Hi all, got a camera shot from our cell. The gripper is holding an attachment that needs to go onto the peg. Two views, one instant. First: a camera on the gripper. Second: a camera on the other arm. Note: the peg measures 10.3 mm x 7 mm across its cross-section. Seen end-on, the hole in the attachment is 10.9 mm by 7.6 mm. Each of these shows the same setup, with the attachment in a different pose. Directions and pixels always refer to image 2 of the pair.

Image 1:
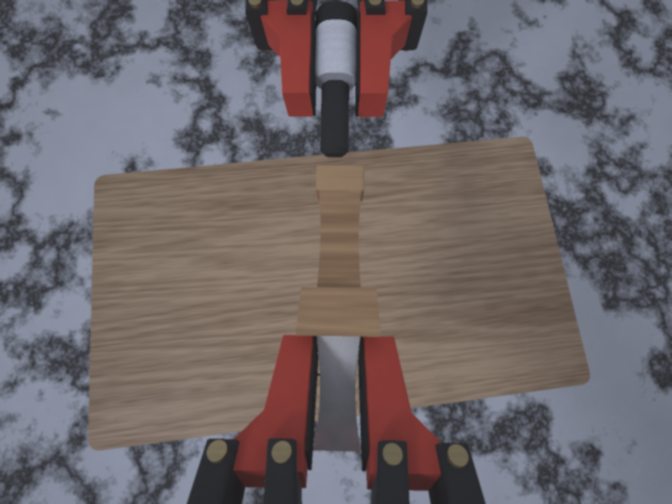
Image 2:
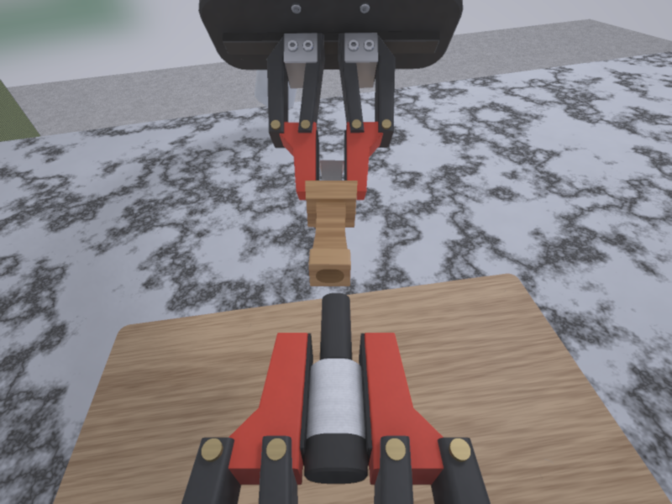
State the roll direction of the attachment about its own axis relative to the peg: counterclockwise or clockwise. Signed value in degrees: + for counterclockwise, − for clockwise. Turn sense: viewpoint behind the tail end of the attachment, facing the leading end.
0.3
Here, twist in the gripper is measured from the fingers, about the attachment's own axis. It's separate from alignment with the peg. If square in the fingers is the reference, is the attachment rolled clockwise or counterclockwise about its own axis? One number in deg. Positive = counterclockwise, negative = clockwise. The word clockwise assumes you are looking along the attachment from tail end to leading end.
0.6
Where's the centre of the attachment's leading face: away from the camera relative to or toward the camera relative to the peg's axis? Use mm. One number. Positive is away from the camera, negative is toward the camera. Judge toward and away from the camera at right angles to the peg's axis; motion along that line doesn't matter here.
-3
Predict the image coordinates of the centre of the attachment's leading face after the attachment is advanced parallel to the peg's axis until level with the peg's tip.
(329, 291)

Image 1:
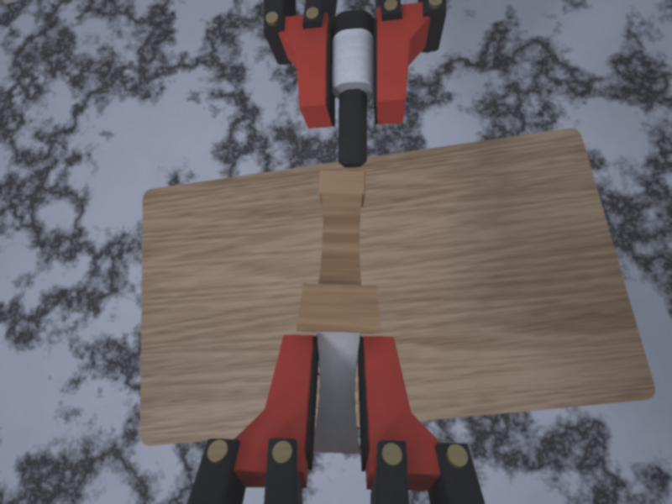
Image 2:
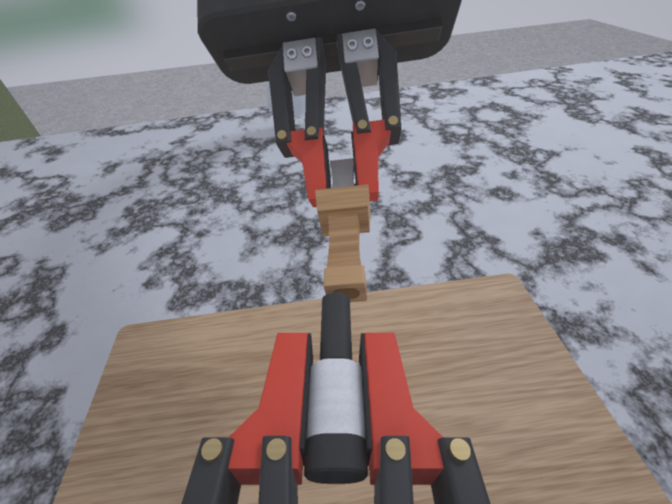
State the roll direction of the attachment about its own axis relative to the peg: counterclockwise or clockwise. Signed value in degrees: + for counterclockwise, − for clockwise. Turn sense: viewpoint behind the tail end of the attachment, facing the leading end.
-7.4
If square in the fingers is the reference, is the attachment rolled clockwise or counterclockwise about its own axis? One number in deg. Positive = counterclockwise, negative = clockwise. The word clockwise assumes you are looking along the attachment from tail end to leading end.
0.0
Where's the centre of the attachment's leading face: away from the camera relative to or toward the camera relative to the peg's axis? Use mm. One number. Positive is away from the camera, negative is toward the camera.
3
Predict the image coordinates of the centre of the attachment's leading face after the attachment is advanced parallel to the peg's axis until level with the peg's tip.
(346, 301)

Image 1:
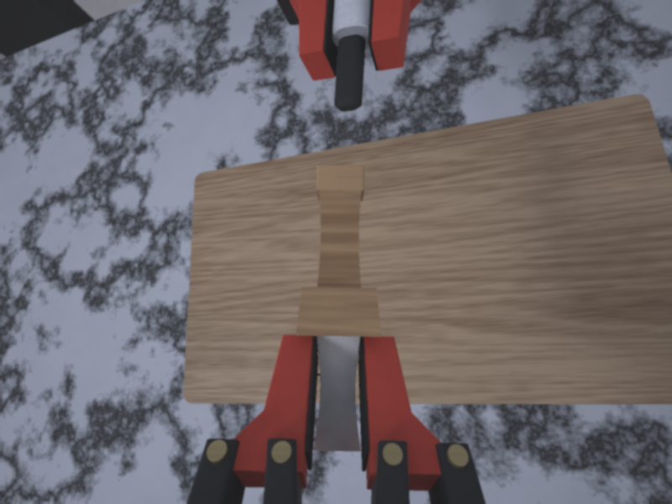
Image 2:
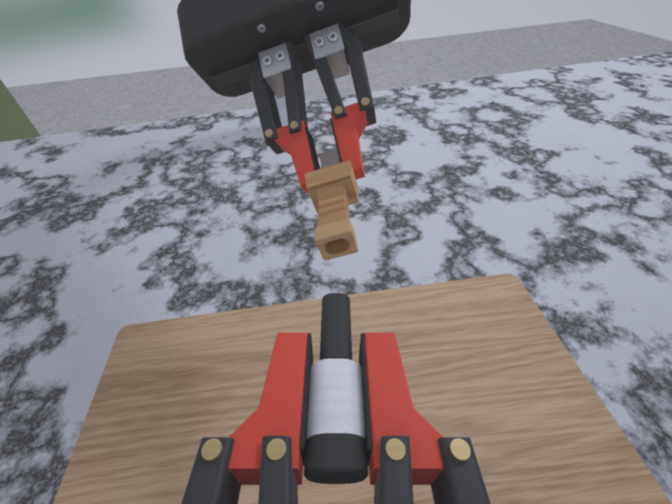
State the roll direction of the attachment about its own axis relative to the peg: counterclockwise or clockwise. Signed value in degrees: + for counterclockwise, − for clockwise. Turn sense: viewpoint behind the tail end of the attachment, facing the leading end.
-16.8
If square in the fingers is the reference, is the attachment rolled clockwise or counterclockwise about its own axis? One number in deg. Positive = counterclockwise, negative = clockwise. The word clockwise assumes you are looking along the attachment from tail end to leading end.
0.0
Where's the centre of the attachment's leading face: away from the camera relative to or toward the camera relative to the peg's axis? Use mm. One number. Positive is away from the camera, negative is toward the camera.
-2
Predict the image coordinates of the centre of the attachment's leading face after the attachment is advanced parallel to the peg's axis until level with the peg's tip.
(337, 292)

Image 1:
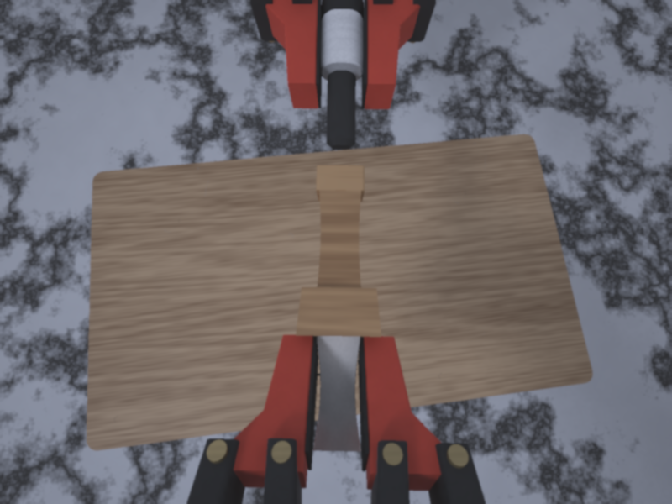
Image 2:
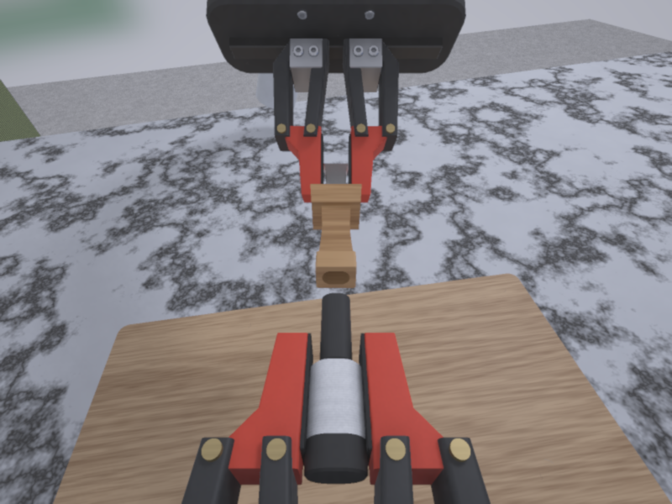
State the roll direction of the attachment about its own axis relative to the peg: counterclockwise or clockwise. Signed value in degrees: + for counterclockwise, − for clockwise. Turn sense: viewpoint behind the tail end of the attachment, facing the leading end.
0.0
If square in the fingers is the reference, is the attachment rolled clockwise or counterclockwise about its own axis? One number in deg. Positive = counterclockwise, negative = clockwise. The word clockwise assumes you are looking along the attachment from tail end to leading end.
0.0
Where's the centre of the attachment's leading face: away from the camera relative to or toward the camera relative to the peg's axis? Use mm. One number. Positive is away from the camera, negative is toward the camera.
0
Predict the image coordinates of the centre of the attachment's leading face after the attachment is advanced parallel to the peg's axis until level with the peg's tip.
(335, 296)

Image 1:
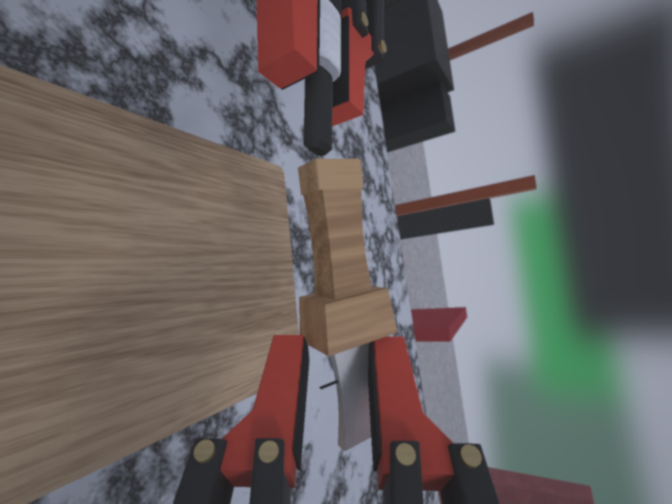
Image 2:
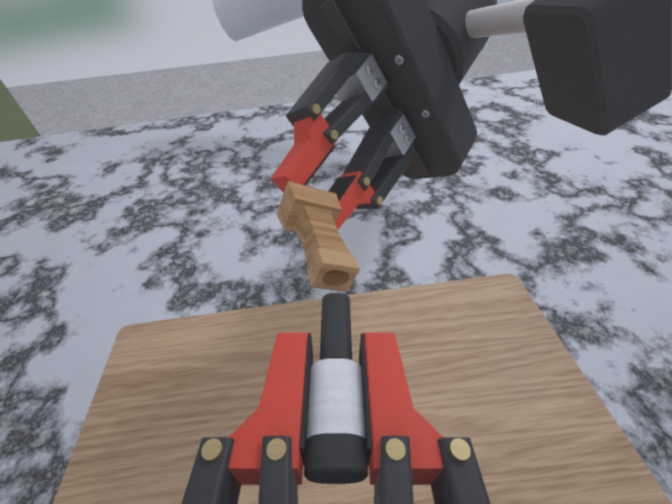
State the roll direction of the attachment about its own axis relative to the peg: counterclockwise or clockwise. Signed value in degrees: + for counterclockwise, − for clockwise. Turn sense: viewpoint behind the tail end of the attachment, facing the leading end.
24.3
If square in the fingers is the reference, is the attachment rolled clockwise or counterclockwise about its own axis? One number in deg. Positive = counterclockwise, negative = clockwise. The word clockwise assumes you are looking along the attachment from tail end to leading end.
-32.6
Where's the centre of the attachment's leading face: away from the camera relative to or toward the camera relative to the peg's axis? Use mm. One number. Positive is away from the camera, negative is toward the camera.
-4
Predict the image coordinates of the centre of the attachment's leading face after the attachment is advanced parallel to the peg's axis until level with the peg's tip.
(336, 288)
